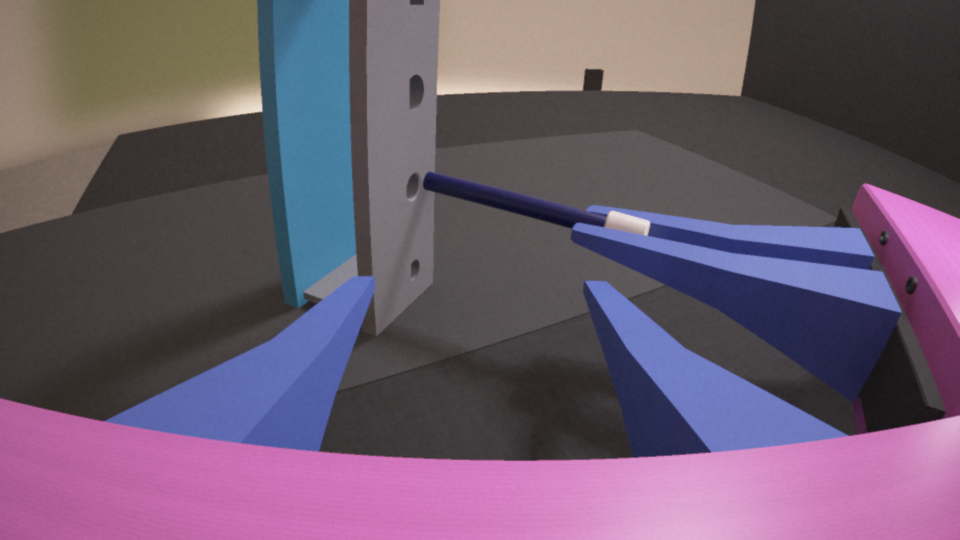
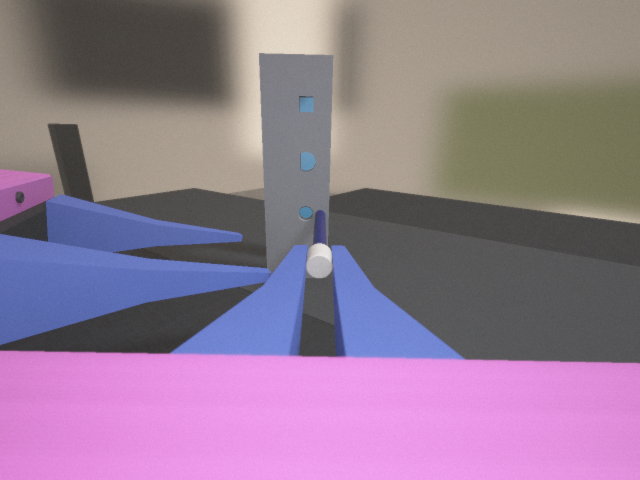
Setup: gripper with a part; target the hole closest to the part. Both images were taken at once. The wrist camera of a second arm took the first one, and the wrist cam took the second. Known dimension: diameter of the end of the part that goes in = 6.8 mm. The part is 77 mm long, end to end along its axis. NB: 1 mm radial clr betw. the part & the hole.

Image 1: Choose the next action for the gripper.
Tilt the part's tail end 2.2° toward the top of the picture, pivoting on its tip. Shift the part 3.0 mm toward the bottom of the picture and 8.8 mm to the near side. Then guide it straight in.
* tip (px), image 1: [427, 180]
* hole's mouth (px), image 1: [413, 186]
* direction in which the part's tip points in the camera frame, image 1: [-0.90, -0.28, 0.33]
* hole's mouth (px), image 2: [305, 213]
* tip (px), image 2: [320, 215]
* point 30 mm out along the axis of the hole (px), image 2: [304, 226]
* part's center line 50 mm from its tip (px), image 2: [319, 243]
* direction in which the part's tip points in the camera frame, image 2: [0.01, -0.35, 0.94]
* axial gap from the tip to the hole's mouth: 0.3 mm
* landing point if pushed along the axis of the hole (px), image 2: [320, 214]
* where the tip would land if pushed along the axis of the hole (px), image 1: [427, 180]
